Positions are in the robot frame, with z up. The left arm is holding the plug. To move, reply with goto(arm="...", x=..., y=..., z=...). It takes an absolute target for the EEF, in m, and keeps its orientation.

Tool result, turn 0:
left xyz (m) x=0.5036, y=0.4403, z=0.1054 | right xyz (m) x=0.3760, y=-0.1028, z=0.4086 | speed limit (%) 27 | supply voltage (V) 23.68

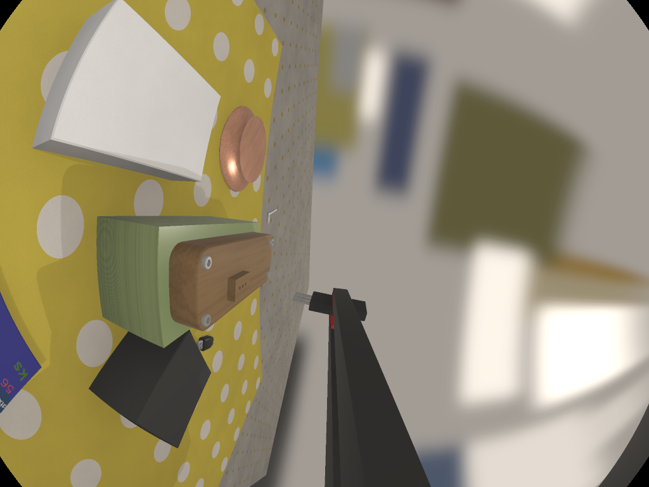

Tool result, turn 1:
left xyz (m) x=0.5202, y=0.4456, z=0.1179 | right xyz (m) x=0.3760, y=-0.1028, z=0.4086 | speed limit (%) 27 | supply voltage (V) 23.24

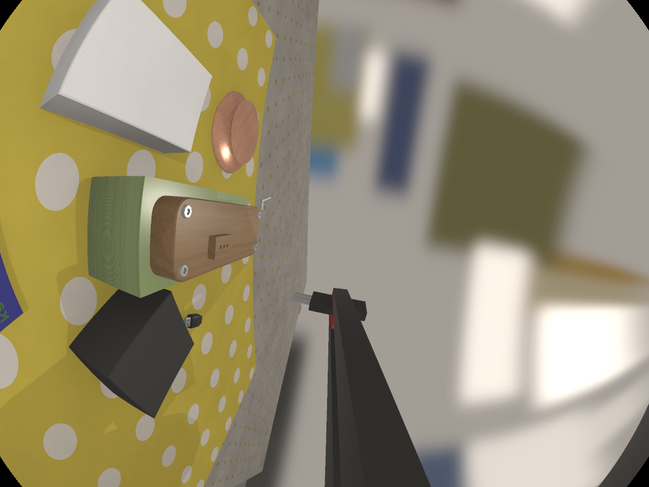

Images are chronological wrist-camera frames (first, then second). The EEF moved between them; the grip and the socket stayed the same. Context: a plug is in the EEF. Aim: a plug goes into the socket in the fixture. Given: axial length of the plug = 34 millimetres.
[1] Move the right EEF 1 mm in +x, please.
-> goto(arm="right", x=0.3770, y=-0.1028, z=0.4086)
